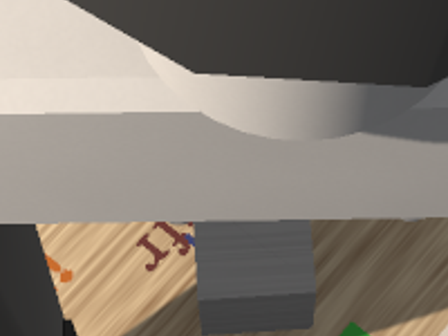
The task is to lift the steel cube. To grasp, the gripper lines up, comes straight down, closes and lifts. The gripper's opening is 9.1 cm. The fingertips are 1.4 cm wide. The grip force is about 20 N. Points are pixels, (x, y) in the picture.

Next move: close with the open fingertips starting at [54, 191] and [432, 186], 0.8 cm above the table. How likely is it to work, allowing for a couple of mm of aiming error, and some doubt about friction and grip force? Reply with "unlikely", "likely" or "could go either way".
could go either way
